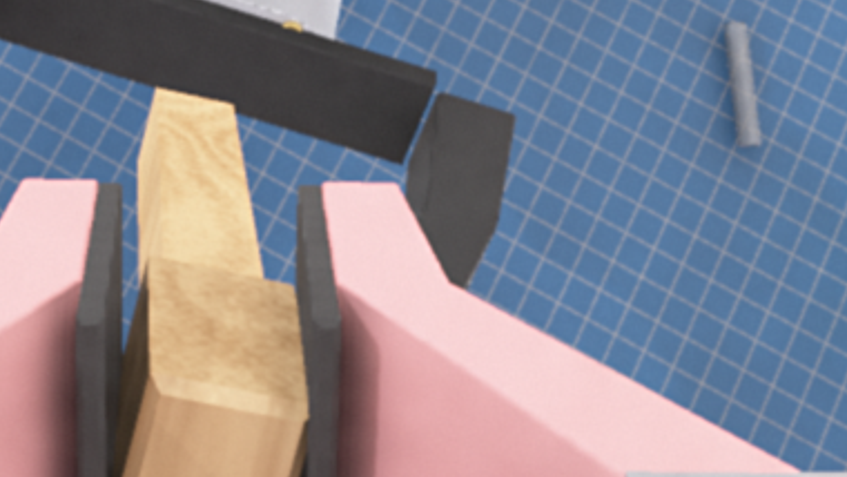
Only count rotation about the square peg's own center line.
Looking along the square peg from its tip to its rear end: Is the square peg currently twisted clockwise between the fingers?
No
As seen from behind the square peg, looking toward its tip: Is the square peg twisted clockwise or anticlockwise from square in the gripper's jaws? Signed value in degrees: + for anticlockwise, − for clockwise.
-13
